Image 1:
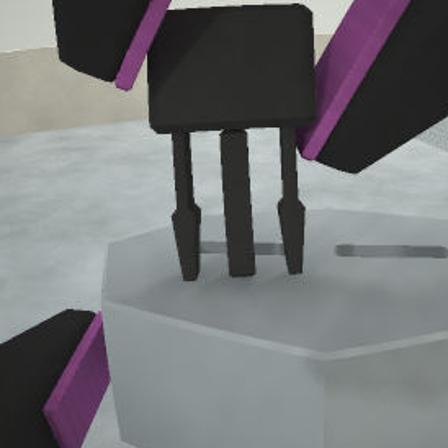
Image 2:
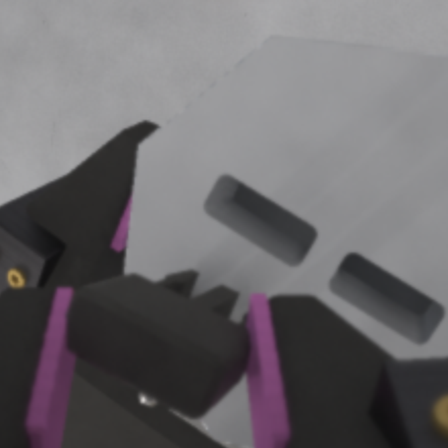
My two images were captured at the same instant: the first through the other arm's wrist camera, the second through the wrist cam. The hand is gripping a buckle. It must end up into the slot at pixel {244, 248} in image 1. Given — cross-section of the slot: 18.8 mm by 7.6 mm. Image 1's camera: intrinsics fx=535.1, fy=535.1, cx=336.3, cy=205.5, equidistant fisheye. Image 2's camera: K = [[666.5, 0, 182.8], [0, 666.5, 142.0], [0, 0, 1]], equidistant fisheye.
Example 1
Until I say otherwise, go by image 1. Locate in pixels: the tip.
[243, 271]
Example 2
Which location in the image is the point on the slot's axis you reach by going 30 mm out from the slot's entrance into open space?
[244, 59]
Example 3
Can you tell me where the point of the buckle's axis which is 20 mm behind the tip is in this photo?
[233, 121]
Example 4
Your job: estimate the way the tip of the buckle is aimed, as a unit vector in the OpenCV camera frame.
[0.04, 0.99, 0.14]
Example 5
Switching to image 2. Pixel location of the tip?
[225, 304]
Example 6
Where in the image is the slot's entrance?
[259, 220]
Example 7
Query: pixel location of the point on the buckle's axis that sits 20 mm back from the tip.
[179, 329]
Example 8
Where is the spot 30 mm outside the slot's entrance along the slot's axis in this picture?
[202, 250]
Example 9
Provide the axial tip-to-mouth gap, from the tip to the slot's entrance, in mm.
0.6
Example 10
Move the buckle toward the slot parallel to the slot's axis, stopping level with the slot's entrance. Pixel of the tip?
[226, 303]
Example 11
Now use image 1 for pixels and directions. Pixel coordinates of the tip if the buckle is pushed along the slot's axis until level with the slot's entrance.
[243, 276]
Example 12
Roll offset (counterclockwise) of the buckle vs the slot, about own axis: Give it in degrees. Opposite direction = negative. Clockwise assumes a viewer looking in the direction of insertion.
9
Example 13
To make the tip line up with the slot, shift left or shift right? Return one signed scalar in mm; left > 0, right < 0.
-0.2
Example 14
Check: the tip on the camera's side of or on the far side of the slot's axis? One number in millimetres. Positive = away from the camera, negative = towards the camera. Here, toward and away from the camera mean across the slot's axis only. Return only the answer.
-15.1
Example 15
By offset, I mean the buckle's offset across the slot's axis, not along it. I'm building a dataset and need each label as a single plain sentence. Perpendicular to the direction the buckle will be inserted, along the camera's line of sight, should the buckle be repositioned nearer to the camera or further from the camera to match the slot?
It should be repositioned further from the camera.
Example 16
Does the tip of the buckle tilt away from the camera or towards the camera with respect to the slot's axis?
Towards
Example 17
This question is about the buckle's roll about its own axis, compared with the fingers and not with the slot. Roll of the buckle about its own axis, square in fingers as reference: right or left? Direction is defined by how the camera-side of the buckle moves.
Left
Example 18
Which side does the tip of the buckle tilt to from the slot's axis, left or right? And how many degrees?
3° right
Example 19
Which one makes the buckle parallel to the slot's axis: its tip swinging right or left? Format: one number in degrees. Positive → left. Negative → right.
3
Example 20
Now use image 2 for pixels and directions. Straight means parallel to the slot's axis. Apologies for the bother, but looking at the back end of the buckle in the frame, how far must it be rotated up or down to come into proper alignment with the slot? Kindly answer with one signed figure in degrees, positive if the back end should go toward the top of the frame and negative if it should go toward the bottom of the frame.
-3°
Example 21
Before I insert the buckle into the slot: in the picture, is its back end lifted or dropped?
Lifted
